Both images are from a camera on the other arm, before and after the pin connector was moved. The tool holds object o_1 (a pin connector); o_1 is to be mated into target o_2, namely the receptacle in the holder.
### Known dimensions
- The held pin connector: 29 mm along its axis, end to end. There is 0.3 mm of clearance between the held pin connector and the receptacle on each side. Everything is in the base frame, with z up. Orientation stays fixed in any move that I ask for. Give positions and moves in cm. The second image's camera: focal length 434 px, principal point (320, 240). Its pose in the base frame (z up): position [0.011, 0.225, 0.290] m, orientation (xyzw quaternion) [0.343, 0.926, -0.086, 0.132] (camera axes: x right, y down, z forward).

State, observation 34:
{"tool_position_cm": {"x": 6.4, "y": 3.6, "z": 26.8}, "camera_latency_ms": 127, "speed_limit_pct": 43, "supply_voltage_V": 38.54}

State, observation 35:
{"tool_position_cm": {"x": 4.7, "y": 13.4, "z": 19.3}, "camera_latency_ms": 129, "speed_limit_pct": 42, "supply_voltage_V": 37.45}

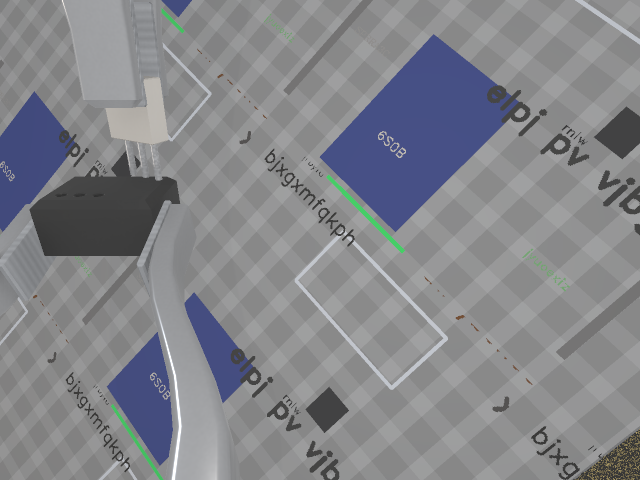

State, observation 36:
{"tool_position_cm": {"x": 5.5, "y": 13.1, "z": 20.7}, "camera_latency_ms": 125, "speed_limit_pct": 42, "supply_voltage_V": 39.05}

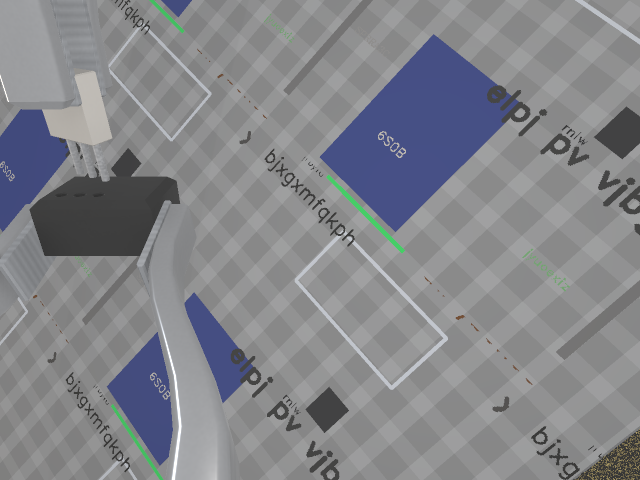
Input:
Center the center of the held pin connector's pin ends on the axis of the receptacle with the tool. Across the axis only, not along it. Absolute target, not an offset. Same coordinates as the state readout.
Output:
{"x": 5.7, "y": 13.3, "z": 21.2}
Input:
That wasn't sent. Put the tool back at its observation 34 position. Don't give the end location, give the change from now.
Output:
{"x": 0.9, "y": -9.5, "z": 6.1}
